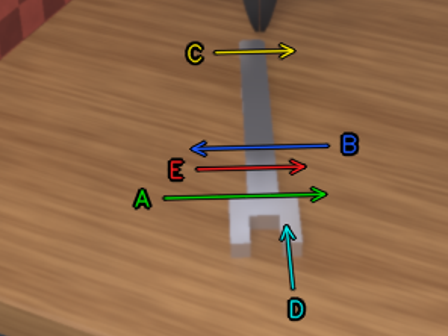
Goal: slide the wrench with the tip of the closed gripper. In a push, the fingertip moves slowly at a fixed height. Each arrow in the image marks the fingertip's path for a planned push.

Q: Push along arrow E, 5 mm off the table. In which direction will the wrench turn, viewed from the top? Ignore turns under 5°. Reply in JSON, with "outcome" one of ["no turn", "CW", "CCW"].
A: {"outcome": "CCW"}
